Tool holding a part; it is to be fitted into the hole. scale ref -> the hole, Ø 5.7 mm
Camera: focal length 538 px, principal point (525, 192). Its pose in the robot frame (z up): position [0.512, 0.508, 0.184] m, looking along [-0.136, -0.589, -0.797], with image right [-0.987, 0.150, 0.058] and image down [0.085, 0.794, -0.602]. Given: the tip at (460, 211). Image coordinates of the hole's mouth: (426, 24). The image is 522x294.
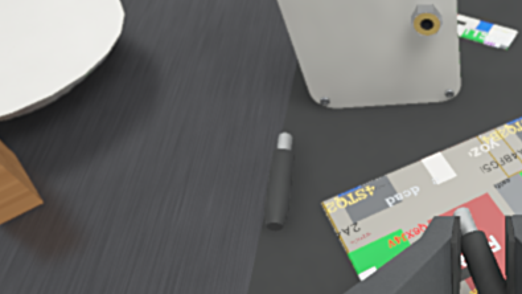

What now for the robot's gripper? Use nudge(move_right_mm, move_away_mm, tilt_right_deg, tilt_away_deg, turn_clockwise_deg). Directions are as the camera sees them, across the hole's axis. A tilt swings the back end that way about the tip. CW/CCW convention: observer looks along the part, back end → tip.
nudge(-6.3, -5.6, -14, 0, 0)

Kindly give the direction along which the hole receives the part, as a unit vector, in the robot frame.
[0.00, -1.00, 0.00]

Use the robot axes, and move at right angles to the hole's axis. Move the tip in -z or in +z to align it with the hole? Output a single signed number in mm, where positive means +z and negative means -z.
6

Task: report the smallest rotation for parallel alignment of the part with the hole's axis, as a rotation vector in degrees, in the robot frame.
[0, 0, -14]
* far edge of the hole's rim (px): (427, 30)
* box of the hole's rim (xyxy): [419, 18, 434, 30]
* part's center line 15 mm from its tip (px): (476, 249)
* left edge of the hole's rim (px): (419, 24)
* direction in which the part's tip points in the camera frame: [-0.38, -0.75, 0.53]
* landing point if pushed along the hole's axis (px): (443, 35)
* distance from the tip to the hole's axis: 8 mm
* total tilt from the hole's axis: 14°
